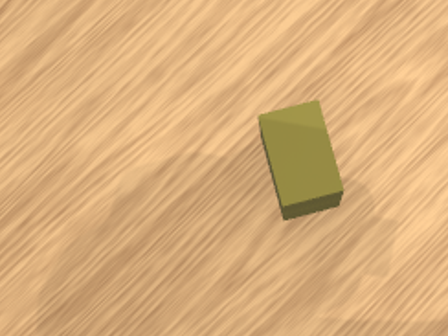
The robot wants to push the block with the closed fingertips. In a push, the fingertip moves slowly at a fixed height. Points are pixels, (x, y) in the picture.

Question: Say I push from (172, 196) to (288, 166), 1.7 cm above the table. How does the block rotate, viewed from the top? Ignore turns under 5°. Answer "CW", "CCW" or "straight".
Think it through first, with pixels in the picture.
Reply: In the picture, it goes mostly right.
The center of mass is at (300, 162).
The push's line passes through the center of mass.
Pushing right, through the center of mass, slides it with almost no turn.
Answer: straight
